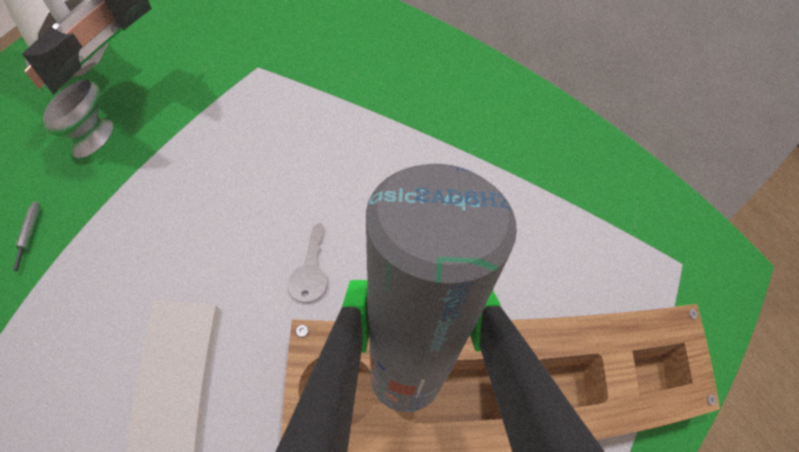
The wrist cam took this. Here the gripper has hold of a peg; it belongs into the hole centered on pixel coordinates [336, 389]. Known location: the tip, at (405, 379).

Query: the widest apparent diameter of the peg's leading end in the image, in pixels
59 px

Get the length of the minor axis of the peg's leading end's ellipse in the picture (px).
55 px

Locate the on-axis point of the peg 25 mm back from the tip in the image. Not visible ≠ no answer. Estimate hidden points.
(411, 357)

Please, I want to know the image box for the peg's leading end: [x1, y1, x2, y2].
[376, 352, 434, 407]

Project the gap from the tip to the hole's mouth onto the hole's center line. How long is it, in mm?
Can't tell exactly from nearly end-on: about 1 to 18 mm. A side view would help.

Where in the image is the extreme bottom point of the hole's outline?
(334, 427)

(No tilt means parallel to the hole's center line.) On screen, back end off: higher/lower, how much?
Higher, 6°

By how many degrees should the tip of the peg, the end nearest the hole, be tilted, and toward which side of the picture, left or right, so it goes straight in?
3° to the right

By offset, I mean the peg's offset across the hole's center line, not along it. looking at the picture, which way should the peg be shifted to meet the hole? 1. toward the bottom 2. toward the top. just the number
1

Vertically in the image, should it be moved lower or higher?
Lower

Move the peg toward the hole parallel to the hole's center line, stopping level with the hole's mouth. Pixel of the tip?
(405, 384)
